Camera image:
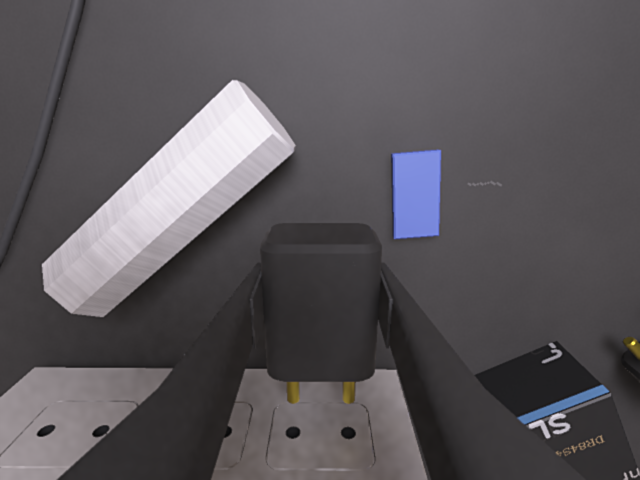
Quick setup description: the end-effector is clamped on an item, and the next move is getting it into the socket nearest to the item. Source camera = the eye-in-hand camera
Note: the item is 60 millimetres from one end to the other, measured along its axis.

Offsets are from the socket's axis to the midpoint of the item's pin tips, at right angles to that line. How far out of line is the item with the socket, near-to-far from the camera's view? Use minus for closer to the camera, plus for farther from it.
+4 mm
